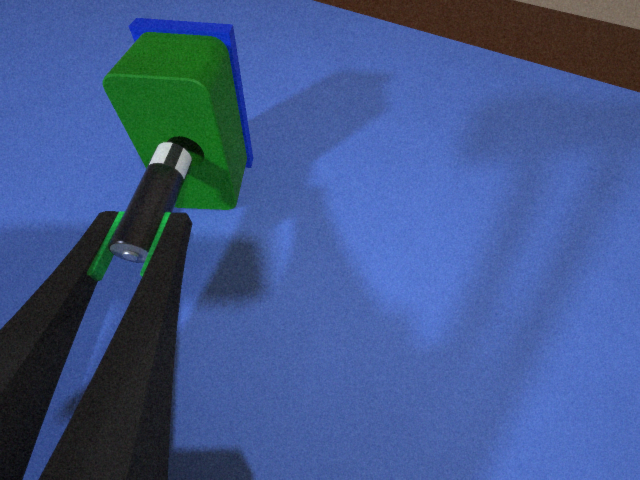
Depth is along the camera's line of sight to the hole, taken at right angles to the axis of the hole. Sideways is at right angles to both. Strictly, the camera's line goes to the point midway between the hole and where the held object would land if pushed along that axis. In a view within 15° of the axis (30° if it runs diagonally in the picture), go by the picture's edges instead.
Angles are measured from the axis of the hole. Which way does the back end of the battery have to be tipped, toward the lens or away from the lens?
Toward the lens

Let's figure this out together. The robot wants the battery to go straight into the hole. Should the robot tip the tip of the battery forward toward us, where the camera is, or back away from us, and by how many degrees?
Back away from us, 2.7 degrees.

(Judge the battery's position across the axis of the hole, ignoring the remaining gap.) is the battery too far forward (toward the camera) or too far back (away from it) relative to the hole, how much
too far back, 4.2 mm

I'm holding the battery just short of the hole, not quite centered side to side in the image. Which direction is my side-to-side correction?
Rightward.

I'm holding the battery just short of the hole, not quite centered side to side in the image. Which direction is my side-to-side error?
Leftward.
